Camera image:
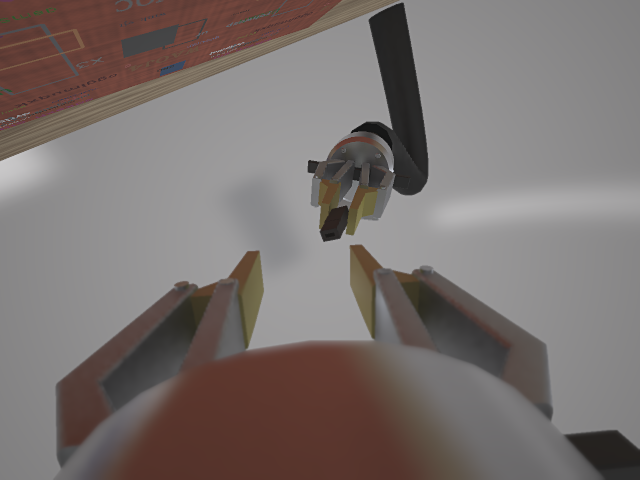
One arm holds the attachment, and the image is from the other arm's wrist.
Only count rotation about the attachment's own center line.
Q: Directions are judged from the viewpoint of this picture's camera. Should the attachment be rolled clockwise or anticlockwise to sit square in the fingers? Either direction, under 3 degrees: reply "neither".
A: Clockwise
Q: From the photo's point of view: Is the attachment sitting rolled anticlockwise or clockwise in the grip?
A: Anticlockwise
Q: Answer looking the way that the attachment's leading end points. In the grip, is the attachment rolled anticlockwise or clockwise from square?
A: Clockwise
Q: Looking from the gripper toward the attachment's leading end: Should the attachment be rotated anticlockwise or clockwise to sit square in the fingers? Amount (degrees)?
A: Anticlockwise, 25.5 degrees
